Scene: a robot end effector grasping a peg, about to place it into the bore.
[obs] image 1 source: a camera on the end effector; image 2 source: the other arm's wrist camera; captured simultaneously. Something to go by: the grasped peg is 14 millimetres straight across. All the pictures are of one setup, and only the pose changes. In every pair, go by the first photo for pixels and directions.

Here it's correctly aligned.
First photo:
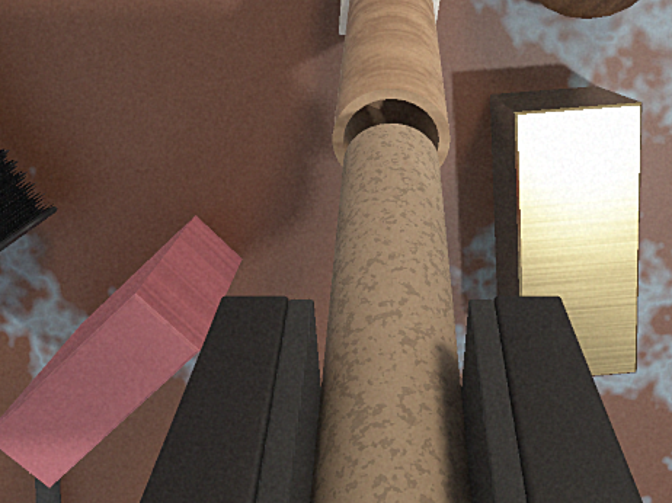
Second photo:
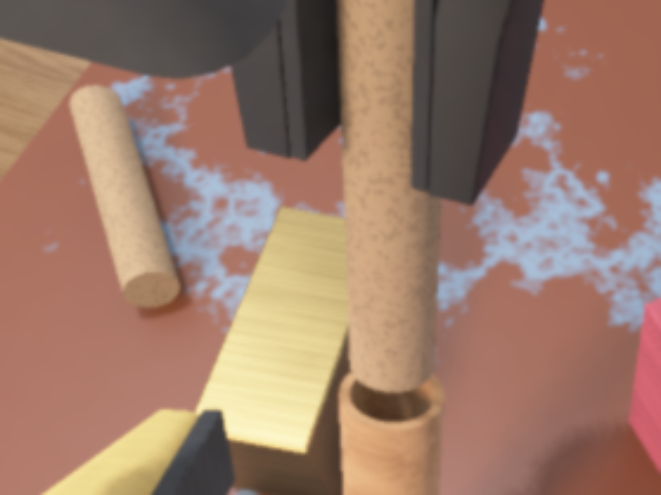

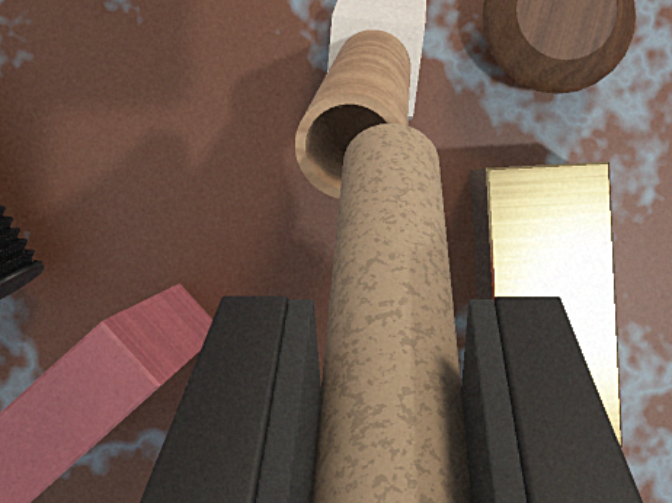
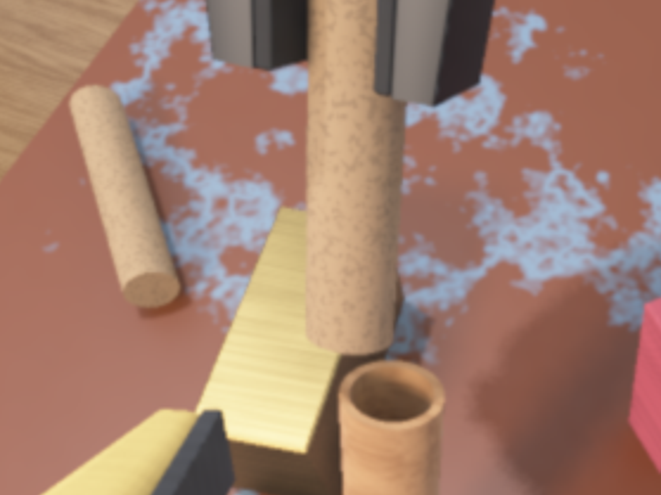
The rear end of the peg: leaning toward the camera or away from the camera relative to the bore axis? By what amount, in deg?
away, 13 deg
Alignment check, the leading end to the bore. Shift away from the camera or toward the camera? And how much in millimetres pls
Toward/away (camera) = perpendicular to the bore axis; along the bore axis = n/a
away, 2.6 mm
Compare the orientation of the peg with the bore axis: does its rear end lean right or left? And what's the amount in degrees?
right, 5 deg

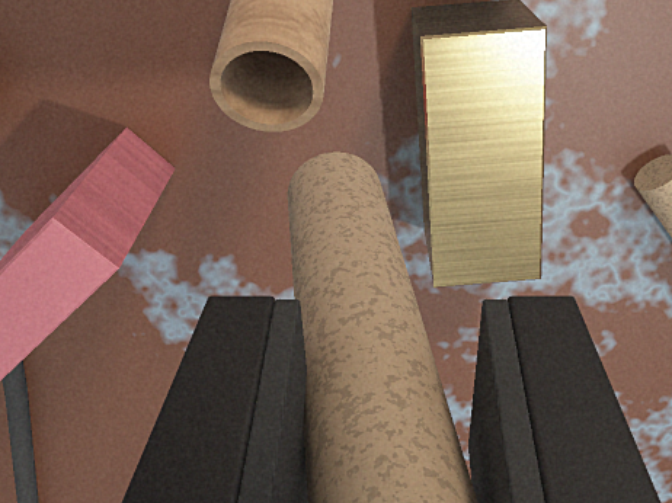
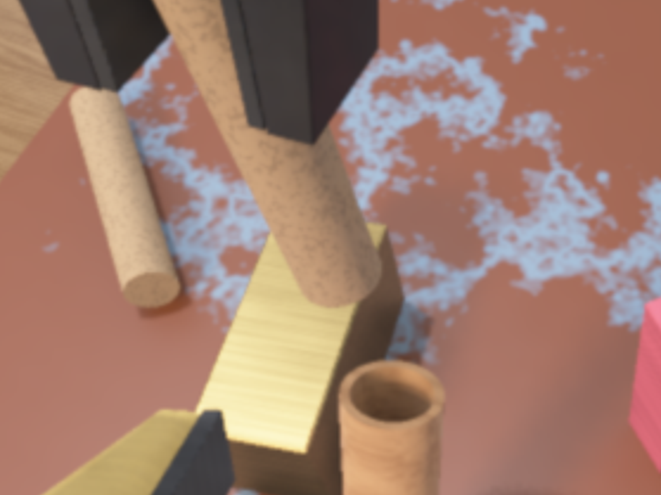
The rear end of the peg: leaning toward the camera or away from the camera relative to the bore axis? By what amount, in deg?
toward, 18 deg
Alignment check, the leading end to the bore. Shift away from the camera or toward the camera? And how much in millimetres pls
toward, 3.7 mm
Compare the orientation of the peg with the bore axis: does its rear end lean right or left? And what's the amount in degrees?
right, 6 deg

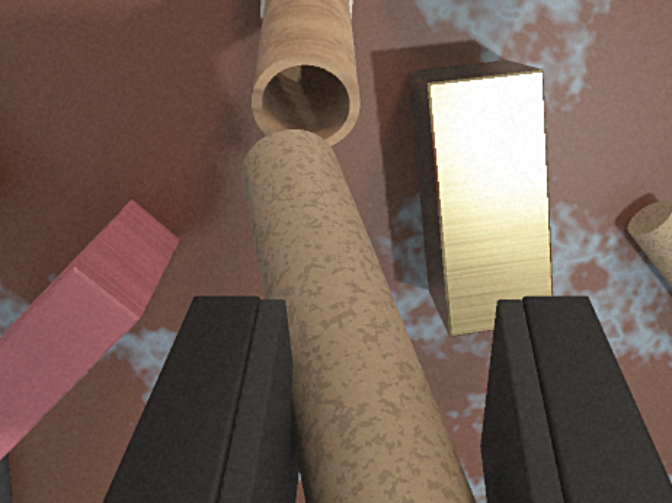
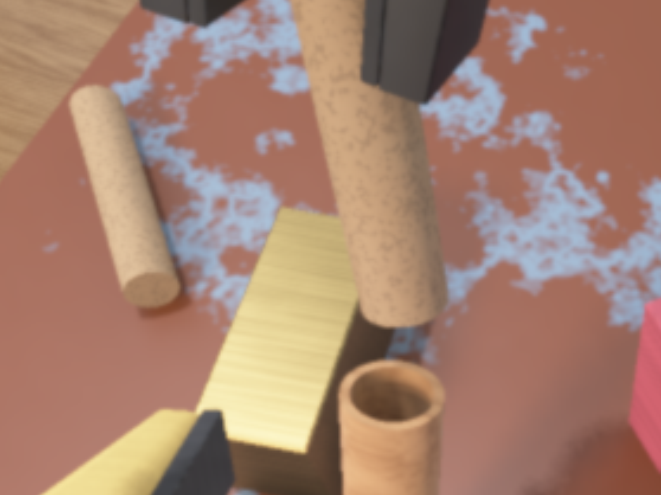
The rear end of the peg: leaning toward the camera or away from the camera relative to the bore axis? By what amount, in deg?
toward, 1 deg
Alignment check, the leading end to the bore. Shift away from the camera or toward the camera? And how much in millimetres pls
0.0 mm
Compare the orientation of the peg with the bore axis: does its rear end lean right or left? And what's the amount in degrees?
right, 10 deg

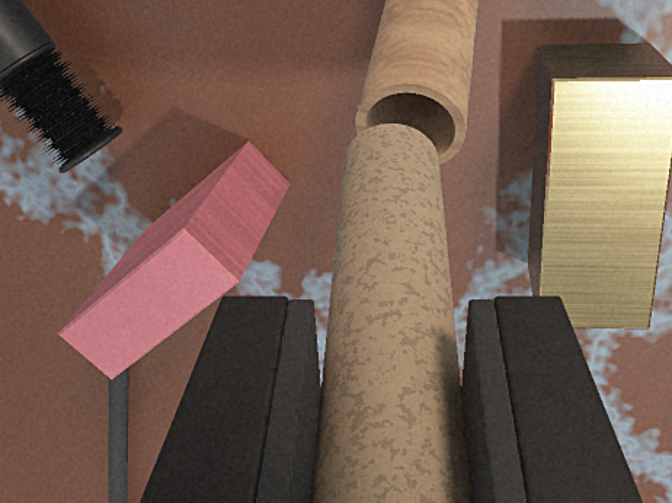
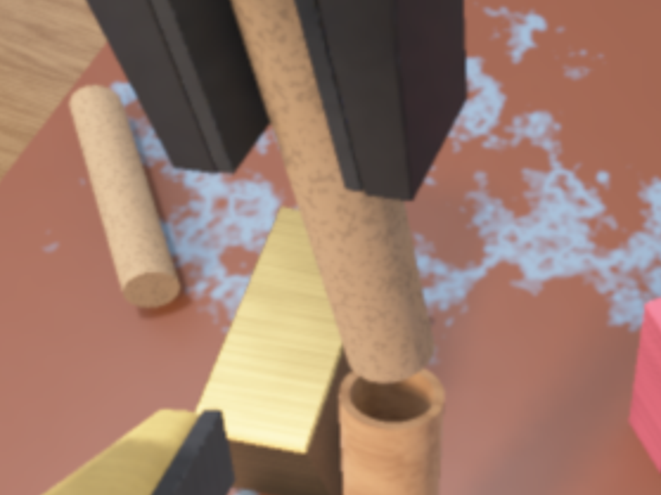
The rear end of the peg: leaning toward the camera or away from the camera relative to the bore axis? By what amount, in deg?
toward, 11 deg
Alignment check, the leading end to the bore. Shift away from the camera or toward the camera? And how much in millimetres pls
away, 3.9 mm
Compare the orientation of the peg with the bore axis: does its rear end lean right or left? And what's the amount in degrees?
right, 6 deg
